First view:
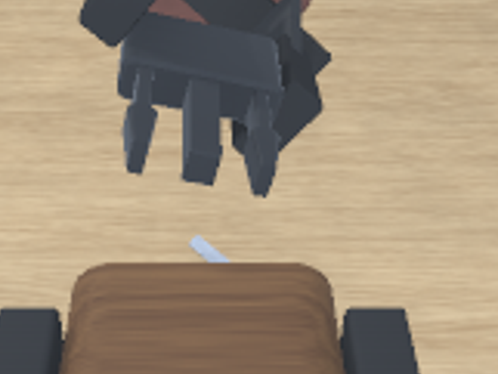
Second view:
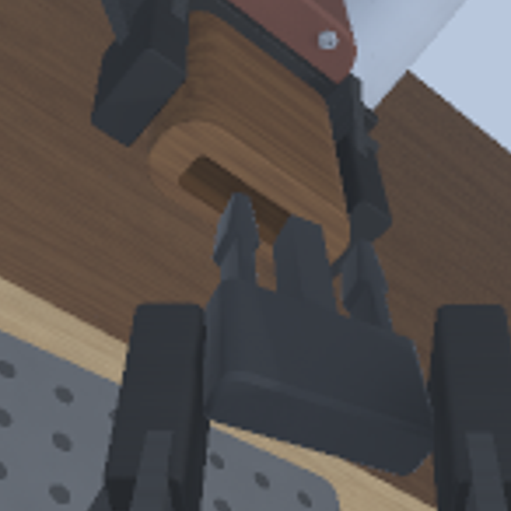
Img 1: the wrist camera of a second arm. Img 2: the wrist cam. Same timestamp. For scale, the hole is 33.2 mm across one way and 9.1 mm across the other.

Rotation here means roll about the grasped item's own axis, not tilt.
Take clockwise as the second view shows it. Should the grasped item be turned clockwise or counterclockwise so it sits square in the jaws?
Counterclockwise
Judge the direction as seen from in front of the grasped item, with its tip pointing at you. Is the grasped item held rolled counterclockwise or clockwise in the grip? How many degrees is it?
28° counterclockwise
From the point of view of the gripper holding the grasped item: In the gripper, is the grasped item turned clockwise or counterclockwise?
Clockwise
